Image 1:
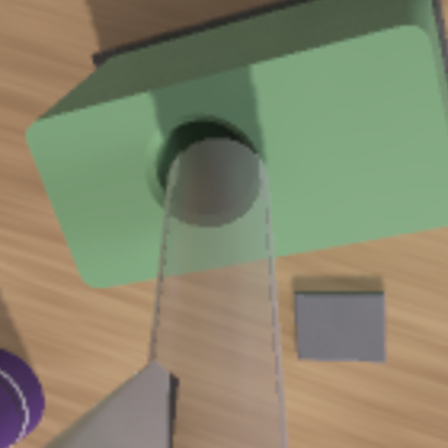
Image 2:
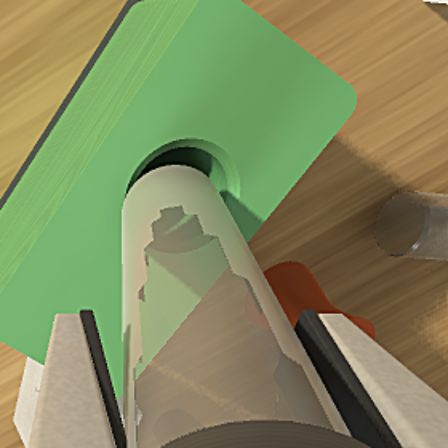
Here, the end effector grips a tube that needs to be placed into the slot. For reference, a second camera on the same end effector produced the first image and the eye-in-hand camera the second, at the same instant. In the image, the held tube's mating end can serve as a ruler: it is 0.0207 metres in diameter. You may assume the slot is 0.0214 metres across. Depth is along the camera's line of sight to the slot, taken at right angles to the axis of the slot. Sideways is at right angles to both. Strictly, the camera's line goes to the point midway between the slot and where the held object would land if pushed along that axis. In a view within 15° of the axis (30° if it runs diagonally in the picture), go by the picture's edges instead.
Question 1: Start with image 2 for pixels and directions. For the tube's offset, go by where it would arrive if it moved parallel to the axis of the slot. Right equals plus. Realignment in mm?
3 mm

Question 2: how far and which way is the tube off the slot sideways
3 mm left

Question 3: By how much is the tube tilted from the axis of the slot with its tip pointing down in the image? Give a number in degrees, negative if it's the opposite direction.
-2

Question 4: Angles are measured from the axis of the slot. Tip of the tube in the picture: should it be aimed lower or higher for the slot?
lower

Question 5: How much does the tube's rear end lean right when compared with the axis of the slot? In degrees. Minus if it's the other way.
-13

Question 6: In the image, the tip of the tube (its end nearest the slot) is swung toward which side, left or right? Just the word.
right

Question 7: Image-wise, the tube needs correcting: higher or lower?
Higher

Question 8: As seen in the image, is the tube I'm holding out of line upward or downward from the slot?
downward
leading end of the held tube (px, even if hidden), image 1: [218, 181]
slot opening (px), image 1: [202, 172]
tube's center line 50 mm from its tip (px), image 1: [215, 338]
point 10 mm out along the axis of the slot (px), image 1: [191, 190]
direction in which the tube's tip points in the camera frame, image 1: [0.05, -0.58, 0.81]
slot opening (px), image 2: [182, 197]
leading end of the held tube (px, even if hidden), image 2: [170, 212]
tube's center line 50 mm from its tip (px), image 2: [190, 292]
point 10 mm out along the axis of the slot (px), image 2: [197, 208]
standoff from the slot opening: 3 mm
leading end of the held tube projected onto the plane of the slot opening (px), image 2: [165, 208]
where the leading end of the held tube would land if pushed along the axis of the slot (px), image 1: [221, 175]

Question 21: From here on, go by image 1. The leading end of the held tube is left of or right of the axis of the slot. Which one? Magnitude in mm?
right, 4 mm

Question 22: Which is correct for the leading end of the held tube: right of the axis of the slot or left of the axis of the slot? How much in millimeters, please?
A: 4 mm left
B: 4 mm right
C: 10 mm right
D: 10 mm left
B
